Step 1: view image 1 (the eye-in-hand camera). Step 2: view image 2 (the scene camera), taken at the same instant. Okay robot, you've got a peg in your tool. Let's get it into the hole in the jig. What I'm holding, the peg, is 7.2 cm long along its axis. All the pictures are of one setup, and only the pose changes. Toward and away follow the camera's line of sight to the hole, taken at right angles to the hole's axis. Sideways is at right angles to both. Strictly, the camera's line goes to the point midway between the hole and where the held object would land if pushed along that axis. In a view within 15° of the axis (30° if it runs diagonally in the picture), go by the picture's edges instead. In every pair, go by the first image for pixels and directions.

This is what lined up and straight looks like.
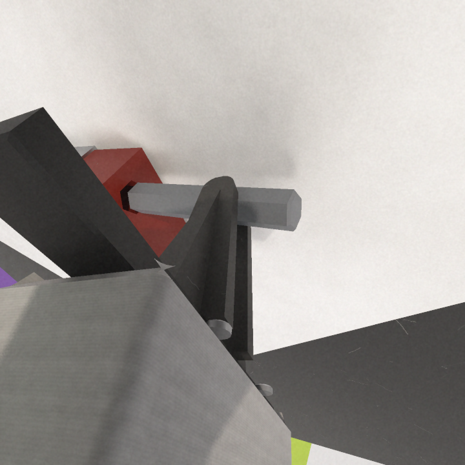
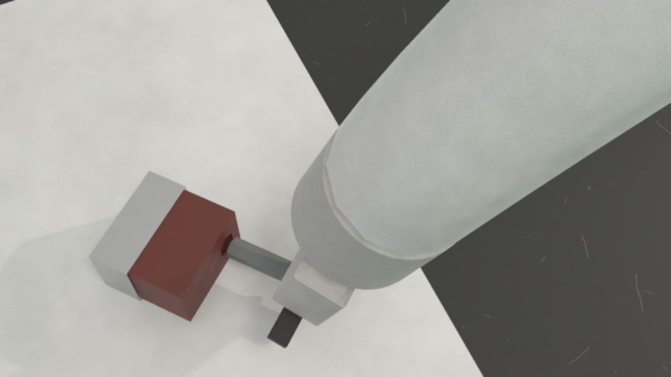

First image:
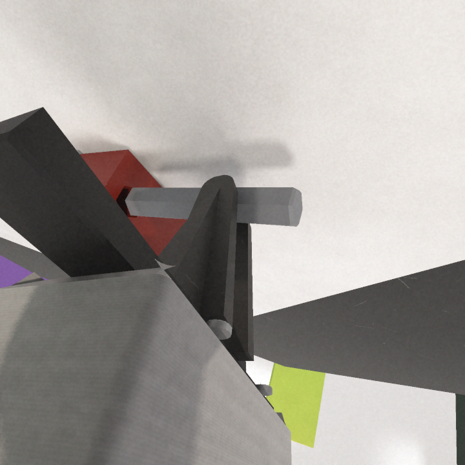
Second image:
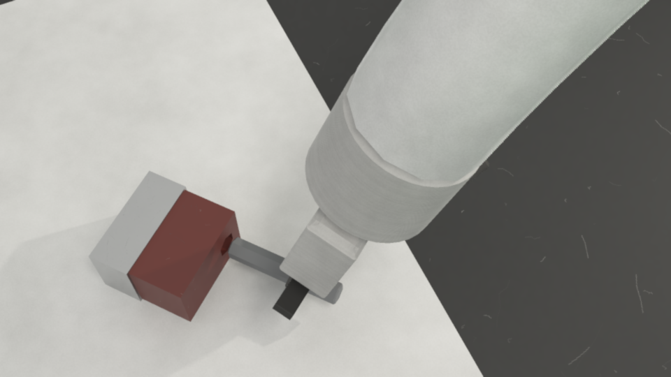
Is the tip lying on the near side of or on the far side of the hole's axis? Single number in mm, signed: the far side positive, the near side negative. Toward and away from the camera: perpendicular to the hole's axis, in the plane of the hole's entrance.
-0.2
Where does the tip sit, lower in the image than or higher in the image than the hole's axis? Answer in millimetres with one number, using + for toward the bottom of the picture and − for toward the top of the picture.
0.0
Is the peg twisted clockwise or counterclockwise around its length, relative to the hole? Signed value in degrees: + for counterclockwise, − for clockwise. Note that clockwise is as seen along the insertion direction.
0
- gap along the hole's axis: 3.8 mm

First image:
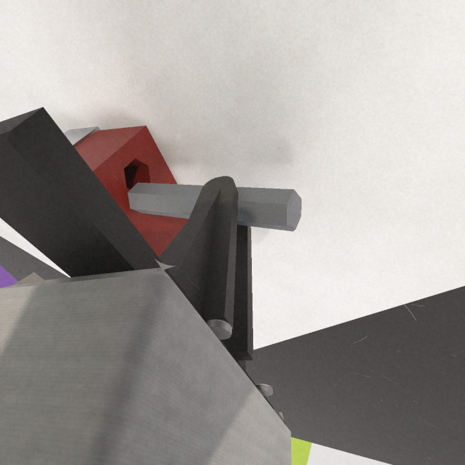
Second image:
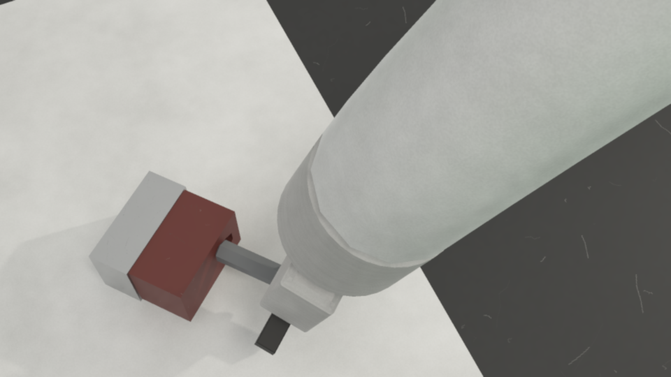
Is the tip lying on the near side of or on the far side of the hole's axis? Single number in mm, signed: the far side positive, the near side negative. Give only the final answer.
0.1
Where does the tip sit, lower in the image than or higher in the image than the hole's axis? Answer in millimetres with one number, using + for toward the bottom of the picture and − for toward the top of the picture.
9.3
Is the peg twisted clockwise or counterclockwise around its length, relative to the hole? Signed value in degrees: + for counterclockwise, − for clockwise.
0
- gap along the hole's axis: 0.4 mm

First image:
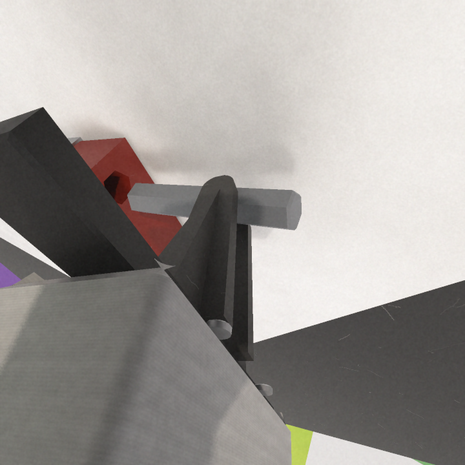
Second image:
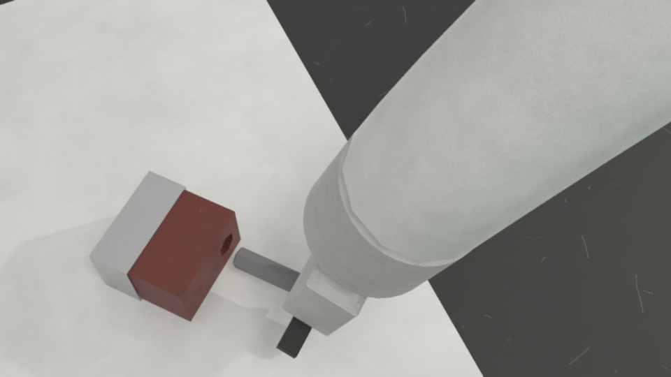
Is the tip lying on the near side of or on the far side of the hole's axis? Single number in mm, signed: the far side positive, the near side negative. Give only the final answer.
2.7
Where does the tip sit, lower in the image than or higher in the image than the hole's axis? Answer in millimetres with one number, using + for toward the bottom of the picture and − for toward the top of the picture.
3.8
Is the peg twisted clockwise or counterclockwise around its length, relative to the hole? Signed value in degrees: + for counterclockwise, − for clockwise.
7
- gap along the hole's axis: 10.2 mm

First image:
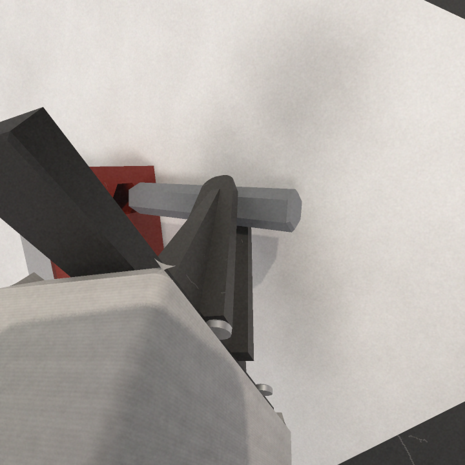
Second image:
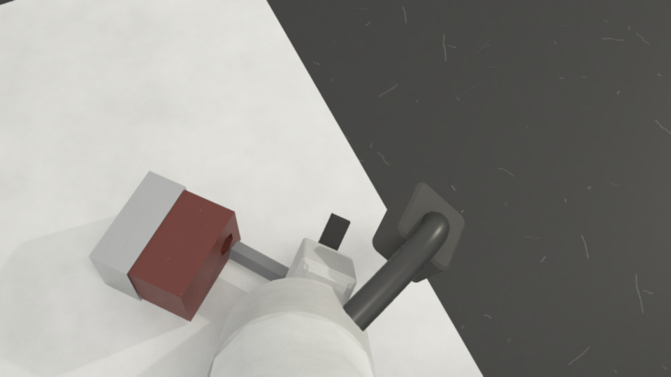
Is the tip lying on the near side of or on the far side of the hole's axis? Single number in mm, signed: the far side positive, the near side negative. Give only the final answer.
2.6
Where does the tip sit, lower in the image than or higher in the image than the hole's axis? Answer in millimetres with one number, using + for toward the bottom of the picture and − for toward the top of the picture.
-0.2
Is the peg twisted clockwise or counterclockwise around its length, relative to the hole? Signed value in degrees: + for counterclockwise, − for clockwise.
24
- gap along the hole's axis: 4.3 mm

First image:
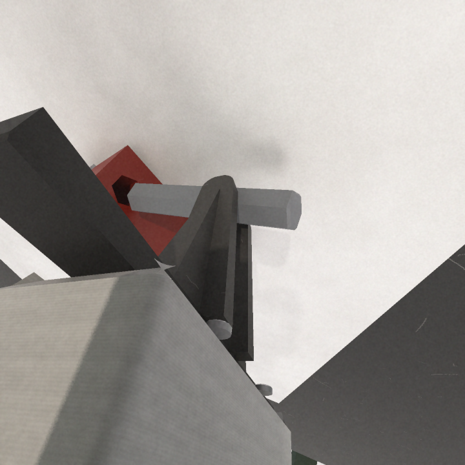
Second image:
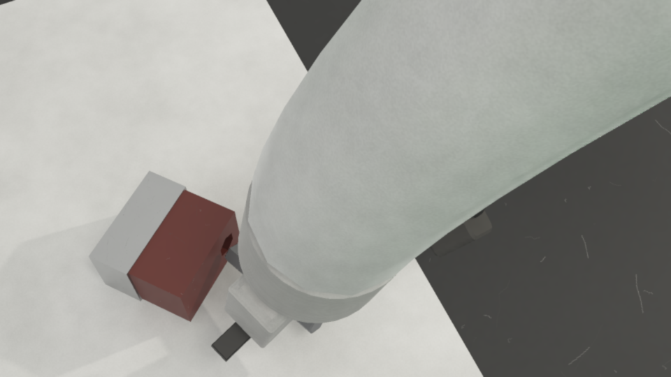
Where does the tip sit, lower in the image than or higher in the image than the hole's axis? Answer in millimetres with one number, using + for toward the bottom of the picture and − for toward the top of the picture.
4.4
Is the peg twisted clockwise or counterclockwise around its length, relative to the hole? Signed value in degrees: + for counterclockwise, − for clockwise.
10
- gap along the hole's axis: 6.3 mm
